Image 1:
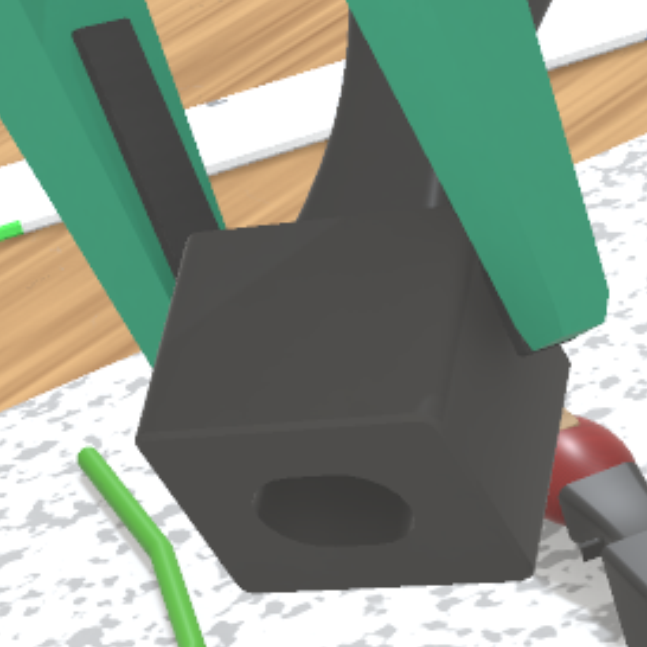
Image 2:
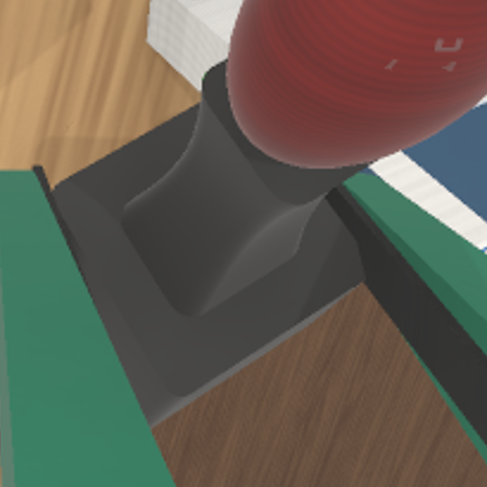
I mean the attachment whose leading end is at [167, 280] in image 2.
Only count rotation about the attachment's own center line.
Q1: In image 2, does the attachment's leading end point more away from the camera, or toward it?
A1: away
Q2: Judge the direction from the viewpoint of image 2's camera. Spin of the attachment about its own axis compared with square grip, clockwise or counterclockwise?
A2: counterclockwise
